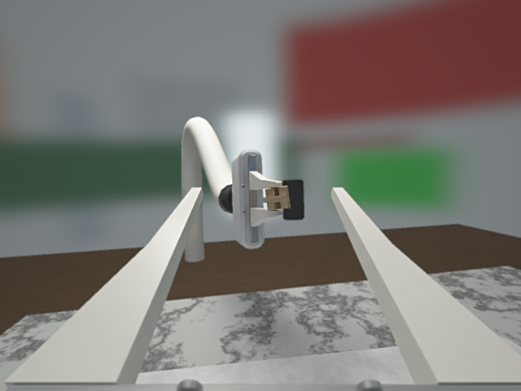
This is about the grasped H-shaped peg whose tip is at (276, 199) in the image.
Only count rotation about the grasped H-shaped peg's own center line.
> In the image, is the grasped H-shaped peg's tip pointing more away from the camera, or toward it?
toward
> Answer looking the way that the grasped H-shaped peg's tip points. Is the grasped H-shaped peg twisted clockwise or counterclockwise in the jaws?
clockwise
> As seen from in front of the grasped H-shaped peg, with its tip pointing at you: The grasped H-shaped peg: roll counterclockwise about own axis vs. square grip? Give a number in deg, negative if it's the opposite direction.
6
